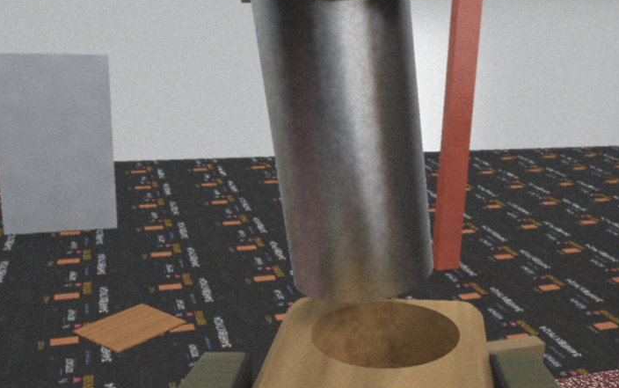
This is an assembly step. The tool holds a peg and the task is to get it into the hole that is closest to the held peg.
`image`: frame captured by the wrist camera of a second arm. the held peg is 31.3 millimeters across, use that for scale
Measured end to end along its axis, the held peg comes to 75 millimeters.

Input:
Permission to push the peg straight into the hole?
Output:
No. Tilt the peg's tail end 6 deg right, pivoting on its leading end. Move the peg 4.8 mm right and 11.4 mm toward the camera. Then slide it straight in.
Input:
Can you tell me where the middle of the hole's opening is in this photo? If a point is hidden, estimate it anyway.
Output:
(385, 332)
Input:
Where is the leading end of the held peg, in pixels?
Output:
(363, 271)
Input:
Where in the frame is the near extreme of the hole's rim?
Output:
(386, 368)
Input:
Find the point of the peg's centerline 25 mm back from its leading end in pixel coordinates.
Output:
(350, 163)
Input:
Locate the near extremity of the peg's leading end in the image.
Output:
(362, 302)
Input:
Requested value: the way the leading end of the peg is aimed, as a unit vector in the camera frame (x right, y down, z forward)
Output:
[0.10, 0.94, 0.31]
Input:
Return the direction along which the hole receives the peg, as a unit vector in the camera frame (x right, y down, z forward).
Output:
[0.00, 0.96, 0.29]
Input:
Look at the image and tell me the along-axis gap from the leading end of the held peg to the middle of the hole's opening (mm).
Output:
9.3
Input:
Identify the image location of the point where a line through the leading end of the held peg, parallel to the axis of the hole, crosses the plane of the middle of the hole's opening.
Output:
(363, 309)
